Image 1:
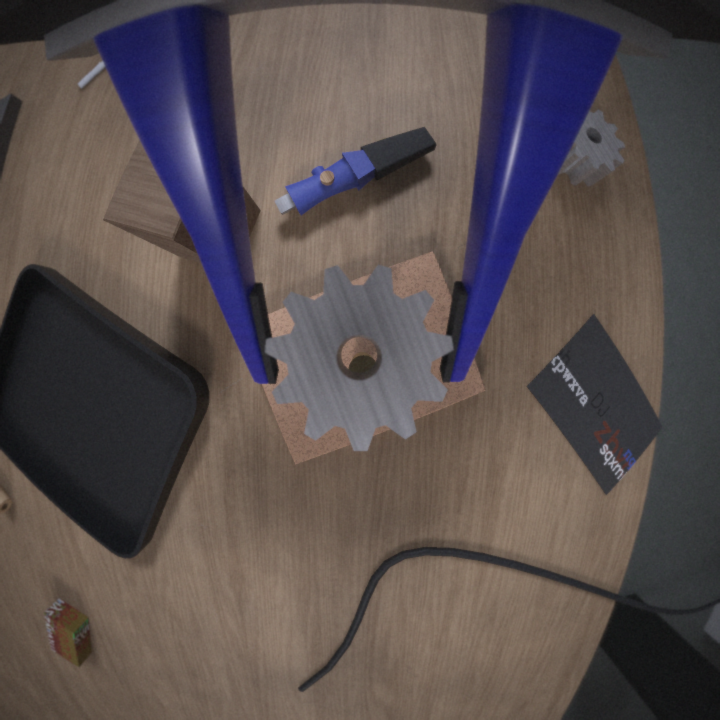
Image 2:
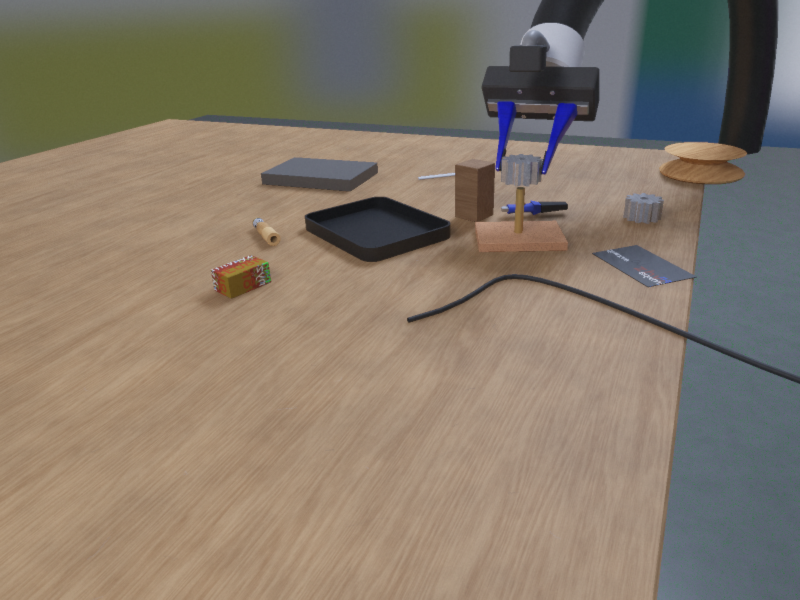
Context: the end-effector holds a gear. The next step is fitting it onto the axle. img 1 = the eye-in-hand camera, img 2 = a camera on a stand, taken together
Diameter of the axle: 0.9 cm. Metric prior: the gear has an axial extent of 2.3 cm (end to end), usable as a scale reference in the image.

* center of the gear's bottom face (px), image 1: (359, 354)
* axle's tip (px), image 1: (363, 370)
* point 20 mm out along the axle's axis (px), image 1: (364, 376)
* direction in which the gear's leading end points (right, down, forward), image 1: [-0.02, -0.05, 1.00]
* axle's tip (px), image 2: (520, 188)
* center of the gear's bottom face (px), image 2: (520, 180)
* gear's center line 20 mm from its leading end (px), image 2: (521, 161)
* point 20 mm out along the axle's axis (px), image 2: (521, 169)
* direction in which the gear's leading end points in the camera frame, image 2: [0.04, 0.89, 0.45]
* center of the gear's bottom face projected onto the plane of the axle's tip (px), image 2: (520, 186)
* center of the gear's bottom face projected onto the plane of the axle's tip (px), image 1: (359, 354)
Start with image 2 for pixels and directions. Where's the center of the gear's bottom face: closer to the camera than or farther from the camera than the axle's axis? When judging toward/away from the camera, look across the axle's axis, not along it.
farther
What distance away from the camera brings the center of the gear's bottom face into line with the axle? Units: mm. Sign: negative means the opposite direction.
-4.9
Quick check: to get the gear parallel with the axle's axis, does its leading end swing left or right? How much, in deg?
0 deg
